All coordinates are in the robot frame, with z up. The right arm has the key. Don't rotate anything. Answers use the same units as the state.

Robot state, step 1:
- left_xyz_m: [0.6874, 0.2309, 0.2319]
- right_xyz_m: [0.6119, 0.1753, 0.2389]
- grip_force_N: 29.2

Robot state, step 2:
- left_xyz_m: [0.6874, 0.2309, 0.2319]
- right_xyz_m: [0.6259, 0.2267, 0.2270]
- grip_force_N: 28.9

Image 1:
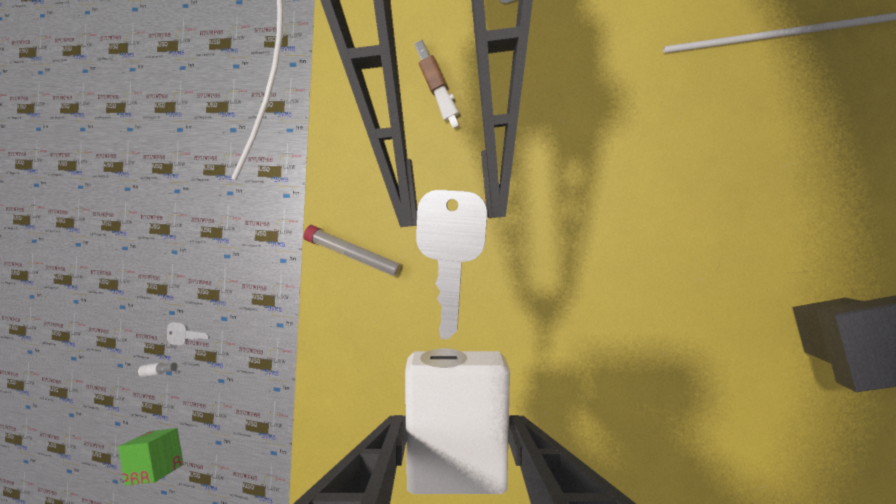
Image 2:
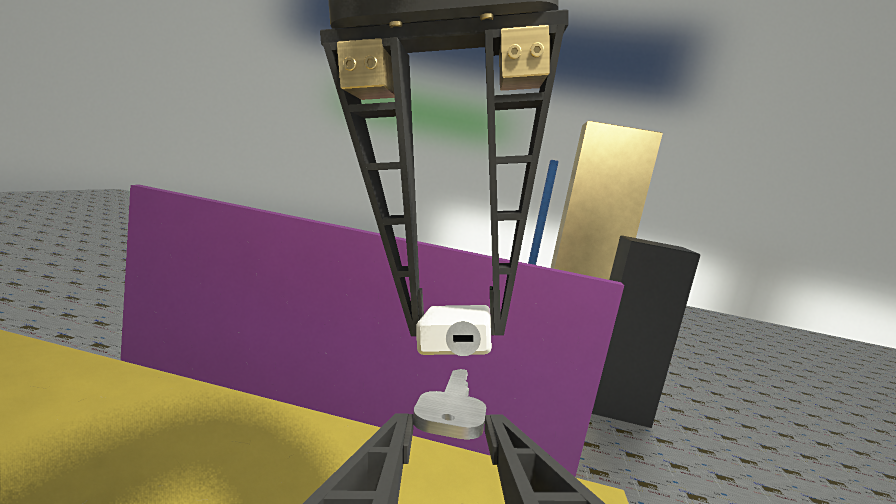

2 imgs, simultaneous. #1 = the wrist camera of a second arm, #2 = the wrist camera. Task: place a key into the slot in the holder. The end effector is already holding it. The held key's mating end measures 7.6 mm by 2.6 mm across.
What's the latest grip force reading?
28.9 N
